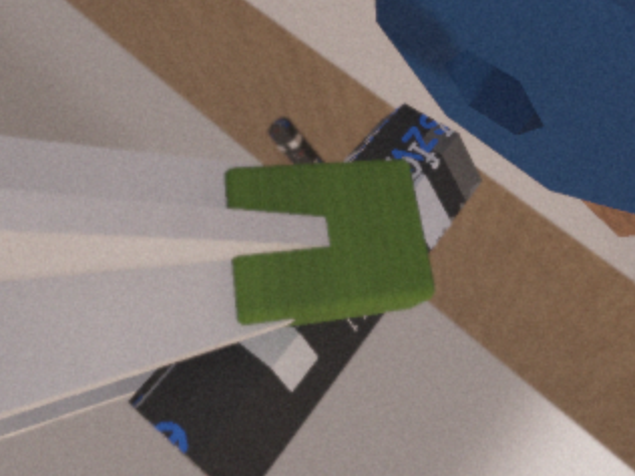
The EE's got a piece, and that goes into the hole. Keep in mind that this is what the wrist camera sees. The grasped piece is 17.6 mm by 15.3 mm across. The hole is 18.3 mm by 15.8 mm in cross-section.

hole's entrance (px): (492, 94)
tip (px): (429, 149)
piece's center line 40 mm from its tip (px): (234, 388)
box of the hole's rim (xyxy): [446, 51, 541, 134]
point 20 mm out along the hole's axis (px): (407, 193)
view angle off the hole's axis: 65°
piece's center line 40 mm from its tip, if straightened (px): (227, 383)
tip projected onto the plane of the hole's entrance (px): (484, 86)
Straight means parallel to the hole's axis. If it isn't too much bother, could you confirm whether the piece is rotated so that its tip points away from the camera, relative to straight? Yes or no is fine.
Yes
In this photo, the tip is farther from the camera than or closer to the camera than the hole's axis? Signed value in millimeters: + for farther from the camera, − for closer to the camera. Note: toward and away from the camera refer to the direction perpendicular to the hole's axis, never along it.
0
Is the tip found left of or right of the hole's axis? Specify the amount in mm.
left, 2 mm
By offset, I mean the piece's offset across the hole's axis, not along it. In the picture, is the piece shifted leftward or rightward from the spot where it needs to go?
It's shifted leftward.
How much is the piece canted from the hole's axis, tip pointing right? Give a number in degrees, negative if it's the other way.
-1
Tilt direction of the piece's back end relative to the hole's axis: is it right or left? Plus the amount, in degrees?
right, 1°
